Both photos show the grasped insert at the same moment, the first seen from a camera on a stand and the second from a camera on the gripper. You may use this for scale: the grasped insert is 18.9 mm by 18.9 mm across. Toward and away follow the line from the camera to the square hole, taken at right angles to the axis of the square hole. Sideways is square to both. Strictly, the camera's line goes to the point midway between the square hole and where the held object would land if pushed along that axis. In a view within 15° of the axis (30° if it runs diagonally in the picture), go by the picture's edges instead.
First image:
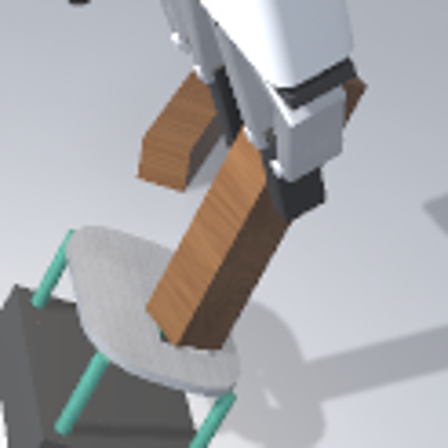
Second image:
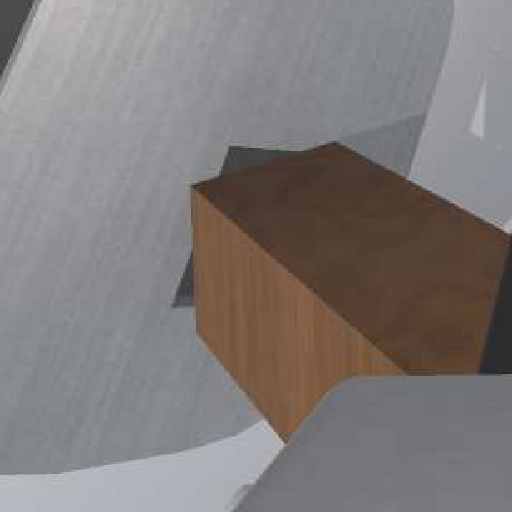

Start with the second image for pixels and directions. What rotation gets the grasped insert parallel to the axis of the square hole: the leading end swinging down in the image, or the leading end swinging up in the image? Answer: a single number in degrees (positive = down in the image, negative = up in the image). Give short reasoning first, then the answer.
Leading end at x=270, y=230
30 mm back along its center line: x=380, y=320
If it were straight, that would be at x=377, y=331
The difference has a component of 10.3 px up in the image
At about 11.14 px/mm, that's 10.3 / 11.14 = 0.9 mm
Its back end leans asin(0.9 / 30) = 2° that way, so its leading end points down in the image
Answer: -2
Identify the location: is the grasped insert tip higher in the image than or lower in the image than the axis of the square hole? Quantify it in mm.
lower, 0.9 mm
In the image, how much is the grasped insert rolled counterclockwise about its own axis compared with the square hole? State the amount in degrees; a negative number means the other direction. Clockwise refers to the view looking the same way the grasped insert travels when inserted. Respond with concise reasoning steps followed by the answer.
Across its leading end, its midline runs from x=193, y=258 to x=338, y=205
Matched to the square hole, that would run from x=197, y=229 to x=334, y=231
So it's rolled about 22° counterclockwise
Answer: 22
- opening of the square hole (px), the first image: x=184, y=330
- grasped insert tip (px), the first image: x=182, y=329
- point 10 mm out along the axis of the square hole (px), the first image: x=198, y=305
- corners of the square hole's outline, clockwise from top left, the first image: x=150, y=302, x=206, y=320, x=218, y=359, x=161, y=341
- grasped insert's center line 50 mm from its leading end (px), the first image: x=254, y=198
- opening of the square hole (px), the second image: x=276, y=226
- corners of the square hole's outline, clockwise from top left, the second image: x=229, y=145, x=365, y=157, x=319, y=299, x=171, y=307
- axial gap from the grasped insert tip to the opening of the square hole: 0.6 mm
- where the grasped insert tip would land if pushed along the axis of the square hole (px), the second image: x=268, y=229
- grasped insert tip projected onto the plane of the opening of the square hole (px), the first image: x=181, y=330
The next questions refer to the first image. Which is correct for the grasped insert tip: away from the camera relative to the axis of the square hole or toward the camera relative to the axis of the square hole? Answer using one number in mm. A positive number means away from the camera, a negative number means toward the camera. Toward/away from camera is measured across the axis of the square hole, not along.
-0.8
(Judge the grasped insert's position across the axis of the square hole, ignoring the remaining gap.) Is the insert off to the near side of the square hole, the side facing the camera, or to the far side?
near
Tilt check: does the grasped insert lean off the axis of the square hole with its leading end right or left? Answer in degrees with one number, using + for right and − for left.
1
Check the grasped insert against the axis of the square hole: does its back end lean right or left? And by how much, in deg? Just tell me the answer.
left, 1 degree
